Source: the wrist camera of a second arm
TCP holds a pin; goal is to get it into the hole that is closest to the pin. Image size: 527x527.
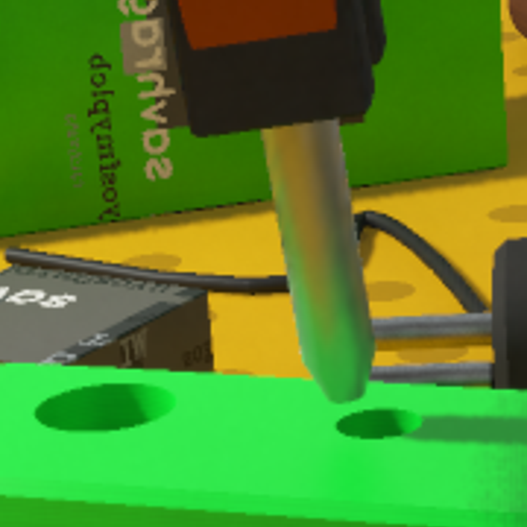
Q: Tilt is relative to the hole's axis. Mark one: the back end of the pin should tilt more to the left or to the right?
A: right
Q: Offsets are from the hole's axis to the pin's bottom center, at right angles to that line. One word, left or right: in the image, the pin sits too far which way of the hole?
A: left
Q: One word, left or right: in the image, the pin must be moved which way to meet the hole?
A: right
